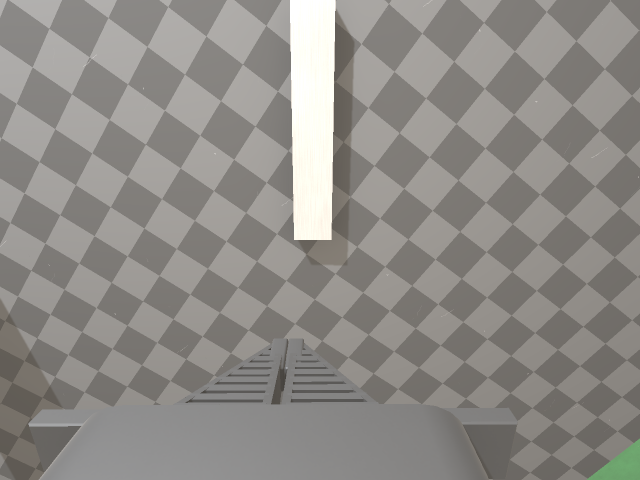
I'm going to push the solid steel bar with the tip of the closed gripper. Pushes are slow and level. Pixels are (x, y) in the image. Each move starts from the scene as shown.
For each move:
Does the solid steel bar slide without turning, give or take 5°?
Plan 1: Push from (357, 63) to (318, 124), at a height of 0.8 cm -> No.
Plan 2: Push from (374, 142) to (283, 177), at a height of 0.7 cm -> No.
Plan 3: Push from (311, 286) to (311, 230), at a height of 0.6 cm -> Yes.
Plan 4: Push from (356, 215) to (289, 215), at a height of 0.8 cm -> No.
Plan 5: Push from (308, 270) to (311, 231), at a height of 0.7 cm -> Yes.
